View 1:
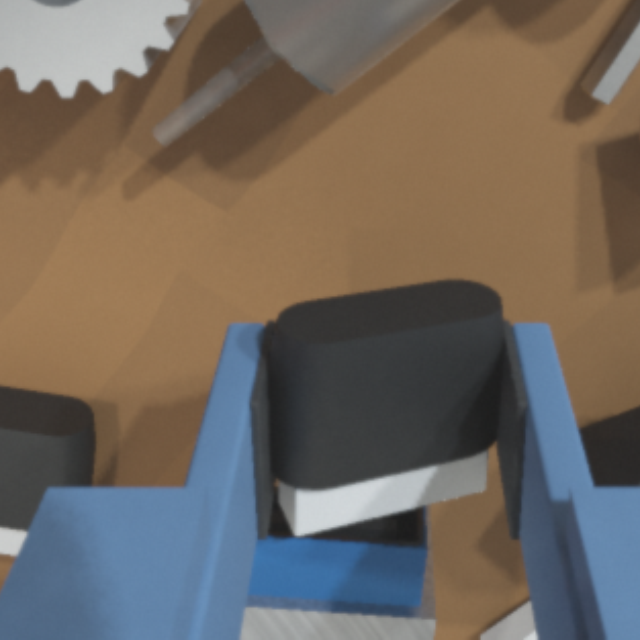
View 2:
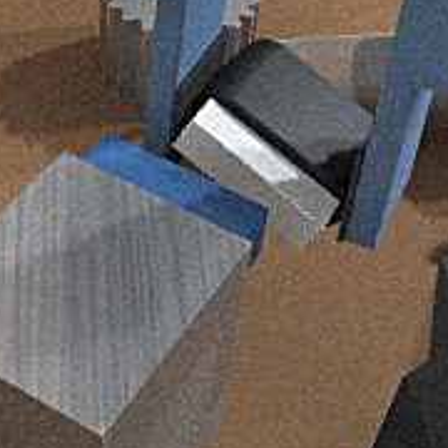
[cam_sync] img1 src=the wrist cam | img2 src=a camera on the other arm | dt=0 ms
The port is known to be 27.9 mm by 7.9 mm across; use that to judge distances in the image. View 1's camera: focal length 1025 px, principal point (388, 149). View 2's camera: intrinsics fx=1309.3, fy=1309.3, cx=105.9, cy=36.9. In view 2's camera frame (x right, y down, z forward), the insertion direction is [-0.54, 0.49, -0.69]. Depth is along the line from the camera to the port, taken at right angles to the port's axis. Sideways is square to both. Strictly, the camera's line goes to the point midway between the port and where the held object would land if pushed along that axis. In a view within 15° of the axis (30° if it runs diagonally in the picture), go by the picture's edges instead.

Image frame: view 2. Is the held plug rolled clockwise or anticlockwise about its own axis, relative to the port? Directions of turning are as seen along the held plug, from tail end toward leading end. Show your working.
Across its leading end, its midline runs from (181, 133) to (312, 240)
Matched to the port, that would run from (172, 154) to (323, 219)
So it's rolled about 22° anticlockwise
Answer: anticlockwise
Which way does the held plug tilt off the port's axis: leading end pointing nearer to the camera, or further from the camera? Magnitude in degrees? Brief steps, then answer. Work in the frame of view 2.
Leading end at (246, 186)
20 mm back along its center line: (293, 123)
If it were straight, that would be at (299, 122)
The difference has a component of 4.6 px further from the camera
At about 4.13 px/mm, that's 4.6 / 4.13 = 1.1 mm
Its tail end leans asin(1.1 / 20) = 3° that way, so its leading end points nearer to the camera
Answer: nearer, 3 deg
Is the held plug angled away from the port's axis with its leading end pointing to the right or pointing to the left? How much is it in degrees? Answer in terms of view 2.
right, 2 deg
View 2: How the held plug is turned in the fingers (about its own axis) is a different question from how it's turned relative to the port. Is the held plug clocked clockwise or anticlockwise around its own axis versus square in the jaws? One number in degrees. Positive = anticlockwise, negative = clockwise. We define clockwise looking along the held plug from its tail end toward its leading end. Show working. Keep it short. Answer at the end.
Across its leading end, its midline runs from (181, 133) to (312, 240)
Square in the fingers, that would run from (172, 155) to (323, 219)
So it's rolled about 22° anticlockwise
Answer: 22
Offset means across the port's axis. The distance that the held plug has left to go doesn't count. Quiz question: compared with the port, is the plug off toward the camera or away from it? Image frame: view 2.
Toward it
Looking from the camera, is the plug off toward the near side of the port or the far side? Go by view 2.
Near side
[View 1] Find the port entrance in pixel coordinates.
(319, 514)
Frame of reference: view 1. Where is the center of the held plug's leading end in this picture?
(383, 496)
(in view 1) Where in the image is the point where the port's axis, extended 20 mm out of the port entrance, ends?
(328, 395)
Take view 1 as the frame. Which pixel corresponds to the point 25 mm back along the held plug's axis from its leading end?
(391, 334)
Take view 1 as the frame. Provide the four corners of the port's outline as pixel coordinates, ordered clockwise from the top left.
(223, 488), (417, 502), (418, 542), (214, 528)
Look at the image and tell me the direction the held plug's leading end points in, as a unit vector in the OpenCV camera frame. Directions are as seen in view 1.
[-0.04, 0.94, 0.34]
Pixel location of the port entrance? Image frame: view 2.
(183, 192)
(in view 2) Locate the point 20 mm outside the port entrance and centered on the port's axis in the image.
(239, 128)
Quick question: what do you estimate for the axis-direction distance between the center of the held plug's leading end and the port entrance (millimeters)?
5.7 mm
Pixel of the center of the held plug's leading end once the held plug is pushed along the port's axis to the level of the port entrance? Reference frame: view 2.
(230, 206)
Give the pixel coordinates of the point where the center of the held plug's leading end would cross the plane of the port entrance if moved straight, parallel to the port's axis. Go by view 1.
(380, 528)
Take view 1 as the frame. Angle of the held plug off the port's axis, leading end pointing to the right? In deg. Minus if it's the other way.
3
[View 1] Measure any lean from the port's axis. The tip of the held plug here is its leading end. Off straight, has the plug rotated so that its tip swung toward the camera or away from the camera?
Toward the camera
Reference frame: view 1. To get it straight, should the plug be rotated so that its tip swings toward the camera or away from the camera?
Away from the camera
